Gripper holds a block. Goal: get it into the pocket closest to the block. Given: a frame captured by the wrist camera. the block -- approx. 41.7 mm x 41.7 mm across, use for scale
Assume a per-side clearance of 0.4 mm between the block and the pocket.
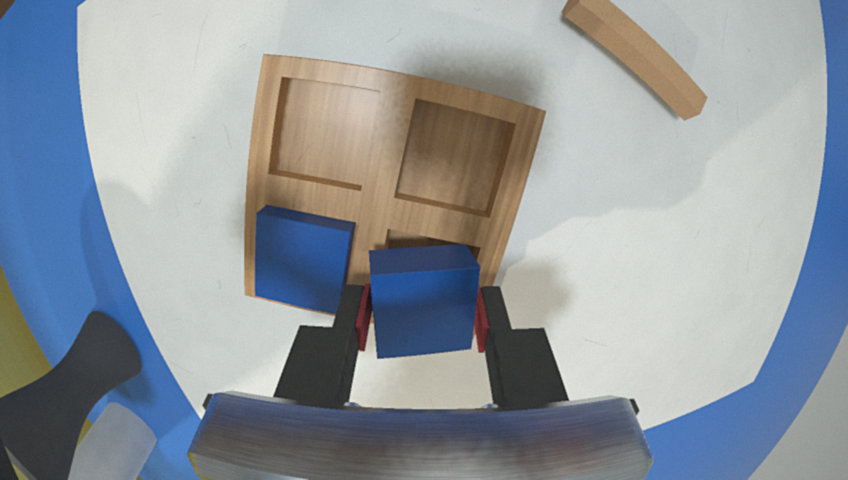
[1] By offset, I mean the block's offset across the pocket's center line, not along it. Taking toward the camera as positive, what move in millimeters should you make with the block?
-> 1.5 mm
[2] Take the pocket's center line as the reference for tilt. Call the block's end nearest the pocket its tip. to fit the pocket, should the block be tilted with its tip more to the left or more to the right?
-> right
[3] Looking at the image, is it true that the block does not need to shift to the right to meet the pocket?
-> No
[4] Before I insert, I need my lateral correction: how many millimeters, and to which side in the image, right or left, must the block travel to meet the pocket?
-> 3.3 mm, right
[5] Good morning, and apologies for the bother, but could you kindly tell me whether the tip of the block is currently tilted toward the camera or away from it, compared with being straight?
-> Toward
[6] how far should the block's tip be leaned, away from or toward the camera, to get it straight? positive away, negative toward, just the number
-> +2°
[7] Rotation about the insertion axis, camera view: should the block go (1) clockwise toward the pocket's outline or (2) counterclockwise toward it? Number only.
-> 1
